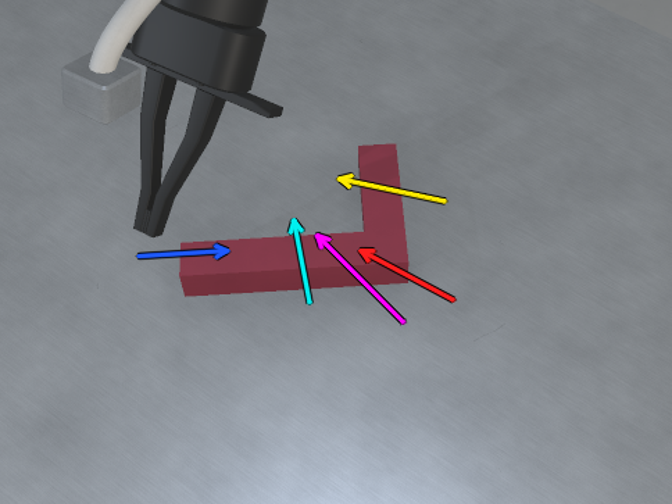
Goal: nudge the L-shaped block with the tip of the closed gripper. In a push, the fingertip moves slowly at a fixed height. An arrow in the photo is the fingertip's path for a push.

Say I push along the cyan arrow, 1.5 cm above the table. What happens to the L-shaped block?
It slides, and turns clockwise by about 30° (seen from above).
